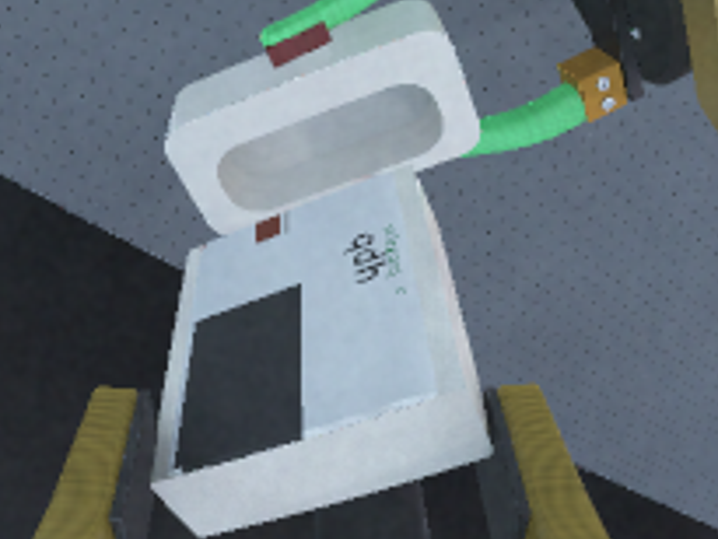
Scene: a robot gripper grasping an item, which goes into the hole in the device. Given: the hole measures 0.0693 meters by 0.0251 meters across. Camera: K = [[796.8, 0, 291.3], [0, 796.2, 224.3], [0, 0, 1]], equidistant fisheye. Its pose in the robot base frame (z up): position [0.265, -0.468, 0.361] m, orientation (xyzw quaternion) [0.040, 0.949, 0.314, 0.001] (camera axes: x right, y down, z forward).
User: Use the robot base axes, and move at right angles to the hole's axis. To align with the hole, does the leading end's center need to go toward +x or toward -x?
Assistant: -x
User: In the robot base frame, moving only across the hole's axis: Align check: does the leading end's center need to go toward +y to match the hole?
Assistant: No
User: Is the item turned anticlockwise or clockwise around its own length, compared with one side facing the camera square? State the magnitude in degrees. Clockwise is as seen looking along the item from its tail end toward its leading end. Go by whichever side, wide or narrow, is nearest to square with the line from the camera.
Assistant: 23° anticlockwise
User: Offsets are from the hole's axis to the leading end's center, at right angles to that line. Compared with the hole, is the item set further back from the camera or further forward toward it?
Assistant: Further back
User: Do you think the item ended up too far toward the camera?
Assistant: No
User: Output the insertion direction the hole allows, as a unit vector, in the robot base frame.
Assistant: [-0.01, 0.02, -1.00]
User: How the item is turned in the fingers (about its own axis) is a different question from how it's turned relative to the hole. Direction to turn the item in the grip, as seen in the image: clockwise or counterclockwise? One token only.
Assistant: clockwise
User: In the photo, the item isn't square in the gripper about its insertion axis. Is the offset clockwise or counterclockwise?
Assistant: Counterclockwise
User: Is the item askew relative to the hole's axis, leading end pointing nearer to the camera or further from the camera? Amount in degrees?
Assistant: 3° further
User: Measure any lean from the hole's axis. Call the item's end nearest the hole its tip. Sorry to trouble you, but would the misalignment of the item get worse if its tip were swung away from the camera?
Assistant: Yes
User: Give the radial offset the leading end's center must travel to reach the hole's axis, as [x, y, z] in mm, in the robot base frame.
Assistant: [-7.1, -11.0, -0.1]
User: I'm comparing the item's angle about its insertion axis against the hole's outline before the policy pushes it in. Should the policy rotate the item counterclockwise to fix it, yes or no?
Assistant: No.
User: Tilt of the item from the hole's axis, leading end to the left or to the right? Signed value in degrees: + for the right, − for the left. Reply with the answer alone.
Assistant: 1
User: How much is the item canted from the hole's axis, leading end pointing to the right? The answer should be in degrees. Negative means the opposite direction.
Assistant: 1
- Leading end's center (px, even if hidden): (310, 238)
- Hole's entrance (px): (329, 150)
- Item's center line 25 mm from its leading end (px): (312, 294)
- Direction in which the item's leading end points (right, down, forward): [0.00, -0.55, 0.84]
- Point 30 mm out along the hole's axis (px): (335, 207)
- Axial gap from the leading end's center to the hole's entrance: 27.8 mm
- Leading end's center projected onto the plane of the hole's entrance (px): (307, 183)
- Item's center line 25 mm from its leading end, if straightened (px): (313, 298)
